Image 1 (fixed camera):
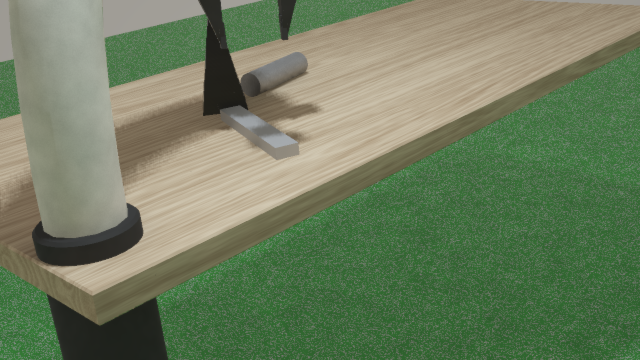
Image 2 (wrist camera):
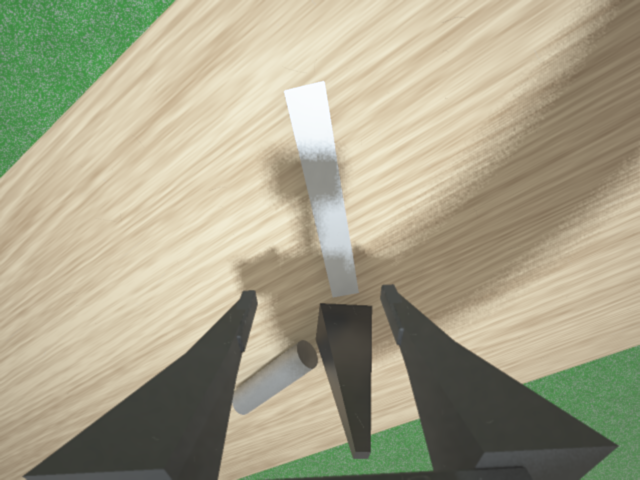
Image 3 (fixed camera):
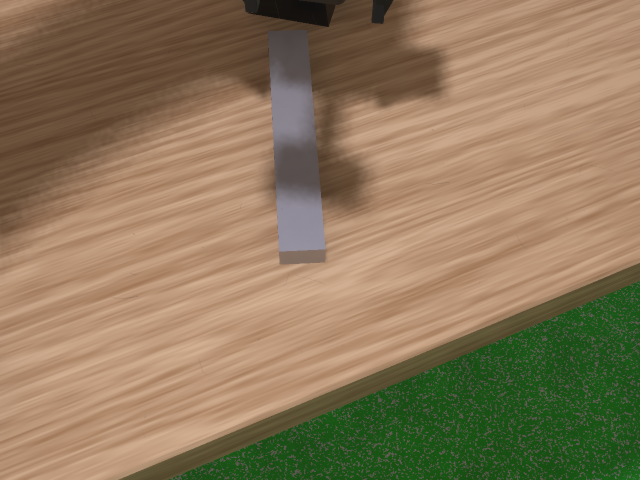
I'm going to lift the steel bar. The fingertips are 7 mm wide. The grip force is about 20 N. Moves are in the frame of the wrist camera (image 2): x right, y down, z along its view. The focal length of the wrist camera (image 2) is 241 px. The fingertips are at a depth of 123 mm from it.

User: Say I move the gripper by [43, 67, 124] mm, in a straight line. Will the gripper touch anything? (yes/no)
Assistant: yes

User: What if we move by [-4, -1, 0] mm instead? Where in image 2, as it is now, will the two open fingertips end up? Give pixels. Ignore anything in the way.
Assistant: [248, 294] and [371, 289]

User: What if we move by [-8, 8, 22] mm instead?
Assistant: [252, 302] and [357, 297]

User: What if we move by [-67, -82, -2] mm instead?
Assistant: [123, 135] and [249, 130]

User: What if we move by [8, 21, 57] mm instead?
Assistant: [287, 307] and [372, 303]

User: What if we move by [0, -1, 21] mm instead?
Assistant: [266, 286] and [371, 282]

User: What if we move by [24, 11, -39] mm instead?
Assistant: [298, 355] and [477, 347]

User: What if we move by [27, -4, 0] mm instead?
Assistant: [309, 290] and [432, 284]

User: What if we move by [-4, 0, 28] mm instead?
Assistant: [263, 286] and [363, 282]
